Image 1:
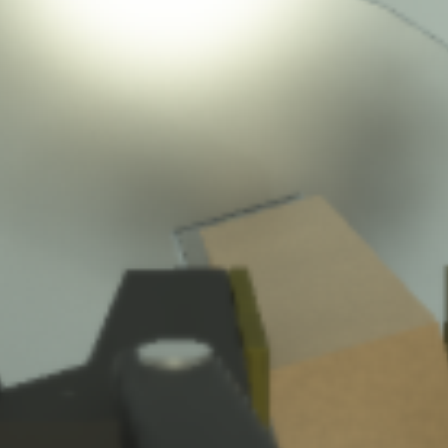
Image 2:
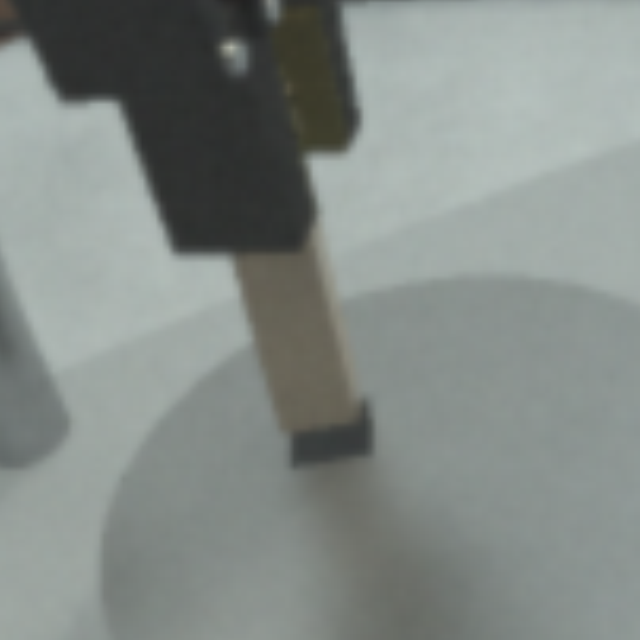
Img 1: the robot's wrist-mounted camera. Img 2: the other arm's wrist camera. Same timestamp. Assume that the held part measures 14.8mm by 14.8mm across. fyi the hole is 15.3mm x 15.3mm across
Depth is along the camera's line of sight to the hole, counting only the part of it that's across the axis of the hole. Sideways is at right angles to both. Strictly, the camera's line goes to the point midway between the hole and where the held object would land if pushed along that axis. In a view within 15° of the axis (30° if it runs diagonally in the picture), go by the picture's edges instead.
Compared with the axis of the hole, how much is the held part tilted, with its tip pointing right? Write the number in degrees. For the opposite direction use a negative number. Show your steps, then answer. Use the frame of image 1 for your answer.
Tip at (277, 271)
50 mm back along its center line: (345, 388)
If it were straight, that would be at (316, 396)
The difference has a component of 28.7 px right
At about 11.44 px/mm, that's 28.7 / 11.44 = 2.5 mm
Its rear end leans asin(2.5 / 50) = 3° that way, so its tip points left
Final answer: -3
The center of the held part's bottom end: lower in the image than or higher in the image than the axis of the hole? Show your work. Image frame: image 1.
Tip at (277, 271), hole at (254, 275)
Gap along the axis ≈ 5.1 mm
Pushed straight in, it lands at (274, 261)
Its miss has a component of 14.0 px up in the image
Scale that way ≈ 8.05 px/mm
Offset = 14.0 / 8.05 = 1.7 mm
Final answer: higher
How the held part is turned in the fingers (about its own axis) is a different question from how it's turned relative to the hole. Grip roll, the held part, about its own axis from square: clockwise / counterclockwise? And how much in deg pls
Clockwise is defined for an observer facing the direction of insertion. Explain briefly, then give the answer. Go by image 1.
Across its tip, its midline runs from (217, 288) to (336, 253)
Square in the fingers, that would run from (214, 272) to (339, 269)
So it's rolled about 15° counterclockwise
Final answer: counterclockwise, 15 degrees
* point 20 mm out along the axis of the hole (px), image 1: (264, 316)
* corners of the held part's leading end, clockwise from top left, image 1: (200, 229), (320, 194), (353, 312), (234, 347)
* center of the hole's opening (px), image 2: (330, 431)
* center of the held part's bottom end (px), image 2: (319, 403)
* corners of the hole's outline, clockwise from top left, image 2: (291, 412), (368, 398), (371, 452), (291, 466)
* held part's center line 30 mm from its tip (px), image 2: (285, 273)
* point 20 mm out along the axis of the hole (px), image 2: (308, 352)
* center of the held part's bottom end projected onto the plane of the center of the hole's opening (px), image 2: (325, 423)
